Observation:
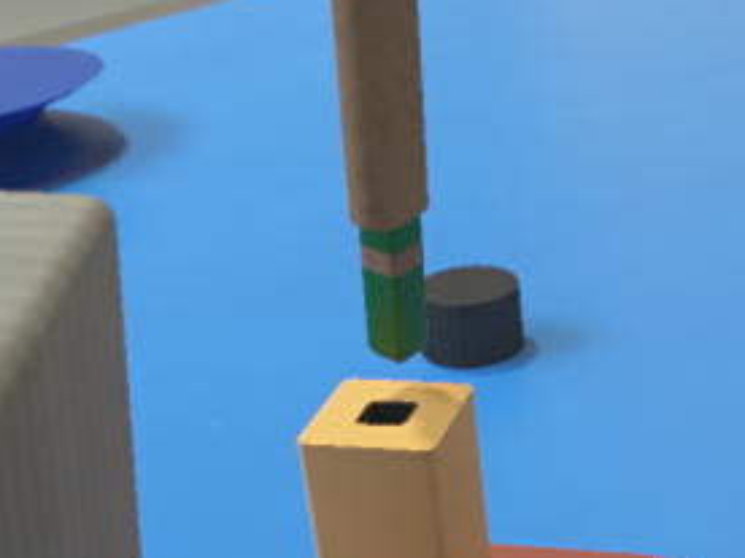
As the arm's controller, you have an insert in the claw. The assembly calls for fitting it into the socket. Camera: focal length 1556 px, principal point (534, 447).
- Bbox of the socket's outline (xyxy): [352, 399, 420, 426]
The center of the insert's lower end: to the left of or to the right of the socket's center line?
Right
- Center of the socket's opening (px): (386, 413)
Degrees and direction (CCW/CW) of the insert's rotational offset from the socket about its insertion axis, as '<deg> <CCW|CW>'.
22 CW
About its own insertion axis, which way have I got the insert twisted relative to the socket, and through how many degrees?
Clockwise, through 22 degrees.
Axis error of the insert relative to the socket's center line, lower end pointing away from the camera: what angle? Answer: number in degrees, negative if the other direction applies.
+7
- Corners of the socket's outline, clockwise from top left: (370, 399), (420, 402), (403, 426), (352, 424)
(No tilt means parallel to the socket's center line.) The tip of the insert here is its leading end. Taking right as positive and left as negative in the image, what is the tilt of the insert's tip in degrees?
-3°
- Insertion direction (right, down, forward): [0.08, 0.88, 0.47]
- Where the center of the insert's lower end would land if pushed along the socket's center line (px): (403, 388)
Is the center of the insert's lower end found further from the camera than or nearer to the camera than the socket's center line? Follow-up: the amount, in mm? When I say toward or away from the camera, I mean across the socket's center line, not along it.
Further, 3.8 mm
